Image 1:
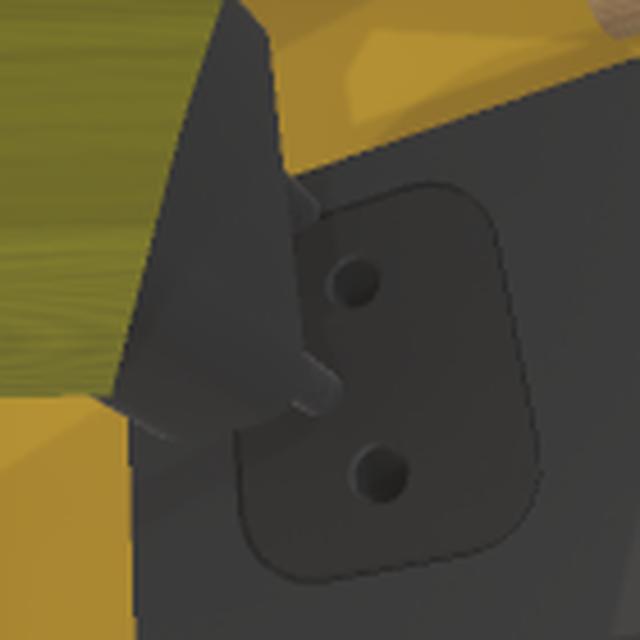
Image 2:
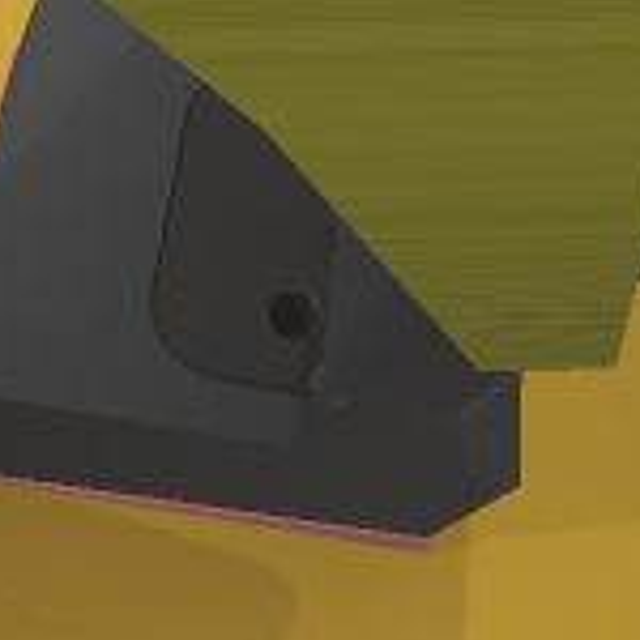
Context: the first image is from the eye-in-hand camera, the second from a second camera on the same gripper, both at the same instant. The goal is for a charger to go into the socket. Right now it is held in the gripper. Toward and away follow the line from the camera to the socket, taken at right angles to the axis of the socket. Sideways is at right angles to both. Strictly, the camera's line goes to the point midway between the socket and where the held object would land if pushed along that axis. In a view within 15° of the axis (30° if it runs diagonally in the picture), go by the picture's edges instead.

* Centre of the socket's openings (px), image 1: [366, 373]
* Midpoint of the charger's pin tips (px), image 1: [311, 302]
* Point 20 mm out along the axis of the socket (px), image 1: [261, 296]
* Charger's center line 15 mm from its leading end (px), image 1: [240, 241]
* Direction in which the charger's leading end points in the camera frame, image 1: [0.54, 0.45, 0.72]
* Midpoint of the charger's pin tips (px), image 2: [338, 300]
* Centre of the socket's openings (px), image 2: [305, 231]
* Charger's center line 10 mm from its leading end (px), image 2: [373, 260]
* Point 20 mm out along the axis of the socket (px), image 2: [381, 145]
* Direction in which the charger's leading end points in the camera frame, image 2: [-0.49, 0.49, 0.72]
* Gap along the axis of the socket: 0.0017 m
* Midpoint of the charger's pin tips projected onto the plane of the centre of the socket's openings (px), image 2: [332, 306]
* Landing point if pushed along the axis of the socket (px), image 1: [319, 308]
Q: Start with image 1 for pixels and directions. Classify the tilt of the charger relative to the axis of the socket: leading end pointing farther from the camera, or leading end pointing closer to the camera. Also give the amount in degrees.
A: 2° farther
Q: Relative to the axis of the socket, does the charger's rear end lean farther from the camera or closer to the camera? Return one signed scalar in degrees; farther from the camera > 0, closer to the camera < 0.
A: -2
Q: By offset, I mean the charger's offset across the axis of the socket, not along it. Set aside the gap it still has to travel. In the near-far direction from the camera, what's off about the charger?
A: It's too far from the camera.
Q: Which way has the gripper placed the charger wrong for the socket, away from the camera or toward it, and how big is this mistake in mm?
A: Away from the camera, 8.4 mm.
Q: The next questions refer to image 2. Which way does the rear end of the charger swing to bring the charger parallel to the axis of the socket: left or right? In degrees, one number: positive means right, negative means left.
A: 2
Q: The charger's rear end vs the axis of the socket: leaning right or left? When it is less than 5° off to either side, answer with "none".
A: none
